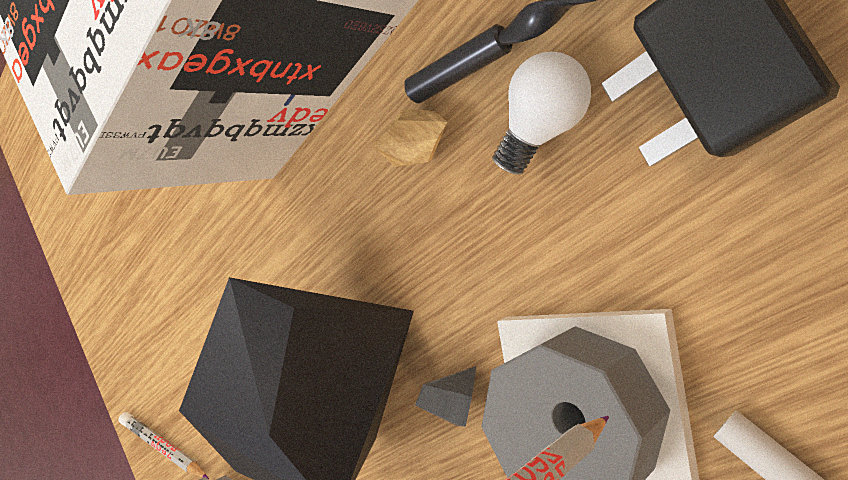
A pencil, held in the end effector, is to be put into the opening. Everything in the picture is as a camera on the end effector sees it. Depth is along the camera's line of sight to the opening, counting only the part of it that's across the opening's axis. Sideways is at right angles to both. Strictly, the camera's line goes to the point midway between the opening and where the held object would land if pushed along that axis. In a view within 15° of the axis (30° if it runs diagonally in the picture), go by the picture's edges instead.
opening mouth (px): [568, 420]
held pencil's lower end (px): [607, 416]
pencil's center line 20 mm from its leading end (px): [573, 445]
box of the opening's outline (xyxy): [551, 402, 585, 437]
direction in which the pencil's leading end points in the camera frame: [0.61, -0.13, 0.78]
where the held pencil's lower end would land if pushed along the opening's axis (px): [628, 399]

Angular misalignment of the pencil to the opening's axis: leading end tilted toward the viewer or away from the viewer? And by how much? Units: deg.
0°

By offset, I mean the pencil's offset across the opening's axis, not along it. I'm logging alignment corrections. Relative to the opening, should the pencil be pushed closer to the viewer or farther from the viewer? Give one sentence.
It should be pushed farther from the viewer.
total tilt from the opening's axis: 0°
